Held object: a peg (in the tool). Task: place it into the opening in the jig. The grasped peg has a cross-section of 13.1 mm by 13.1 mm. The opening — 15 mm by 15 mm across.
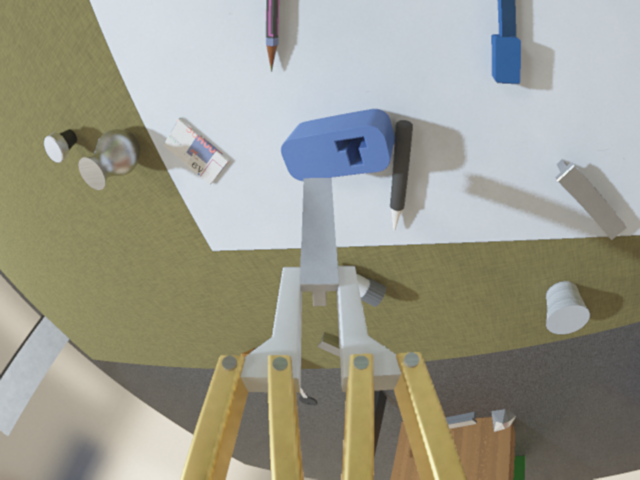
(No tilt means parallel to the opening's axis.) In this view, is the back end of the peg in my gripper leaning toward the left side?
No

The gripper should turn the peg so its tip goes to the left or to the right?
So the tip goes to the right.

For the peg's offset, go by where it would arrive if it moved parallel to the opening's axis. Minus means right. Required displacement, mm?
-8 mm

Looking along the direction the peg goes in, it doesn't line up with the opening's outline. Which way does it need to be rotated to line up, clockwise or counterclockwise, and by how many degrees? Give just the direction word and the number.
counterclockwise 18

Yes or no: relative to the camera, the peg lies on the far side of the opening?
Yes

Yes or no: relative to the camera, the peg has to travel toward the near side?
Yes

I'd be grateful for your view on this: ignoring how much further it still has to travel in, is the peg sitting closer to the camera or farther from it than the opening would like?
farther
